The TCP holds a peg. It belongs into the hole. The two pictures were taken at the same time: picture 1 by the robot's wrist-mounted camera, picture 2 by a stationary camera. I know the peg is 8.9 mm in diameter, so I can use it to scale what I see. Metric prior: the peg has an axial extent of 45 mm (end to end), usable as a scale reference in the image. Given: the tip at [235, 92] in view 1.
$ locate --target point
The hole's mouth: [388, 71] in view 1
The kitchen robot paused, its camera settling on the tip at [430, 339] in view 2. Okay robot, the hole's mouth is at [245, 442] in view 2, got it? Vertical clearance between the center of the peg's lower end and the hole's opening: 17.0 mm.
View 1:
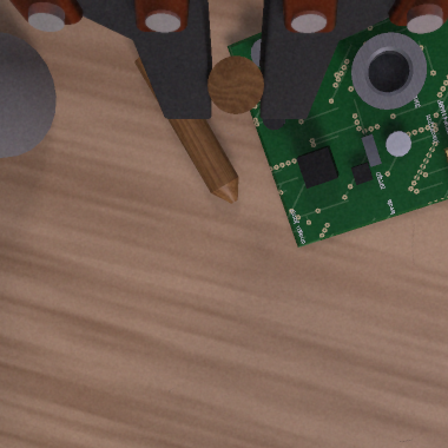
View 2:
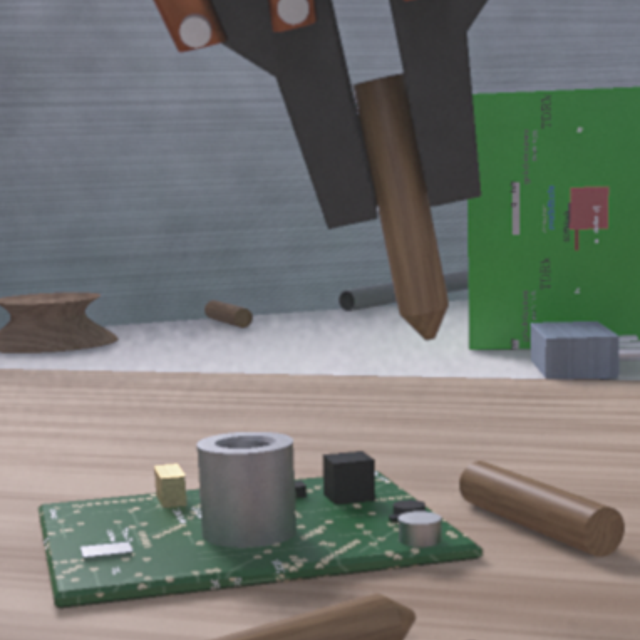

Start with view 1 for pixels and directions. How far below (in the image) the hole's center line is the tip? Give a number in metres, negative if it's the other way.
0.0046
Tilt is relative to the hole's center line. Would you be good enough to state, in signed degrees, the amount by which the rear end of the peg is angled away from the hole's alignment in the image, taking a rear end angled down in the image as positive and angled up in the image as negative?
-2°
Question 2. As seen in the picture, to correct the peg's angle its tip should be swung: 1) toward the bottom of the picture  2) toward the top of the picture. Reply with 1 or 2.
2
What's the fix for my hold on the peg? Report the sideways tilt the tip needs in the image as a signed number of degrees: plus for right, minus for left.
10°
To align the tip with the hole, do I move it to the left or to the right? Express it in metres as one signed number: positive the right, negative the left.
0.0329
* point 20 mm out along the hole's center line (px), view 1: [391, 69]
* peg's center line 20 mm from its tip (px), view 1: [235, 89]
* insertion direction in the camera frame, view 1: [0.17, -0.26, 0.95]
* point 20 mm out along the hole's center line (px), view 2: [239, 330]
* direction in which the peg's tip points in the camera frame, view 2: [0.21, 0.95, 0.22]
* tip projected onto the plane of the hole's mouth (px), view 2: [431, 434]
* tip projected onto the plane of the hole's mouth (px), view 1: [248, 91]
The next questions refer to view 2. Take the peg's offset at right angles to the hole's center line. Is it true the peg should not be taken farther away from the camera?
Yes
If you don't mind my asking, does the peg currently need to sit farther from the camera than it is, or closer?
closer
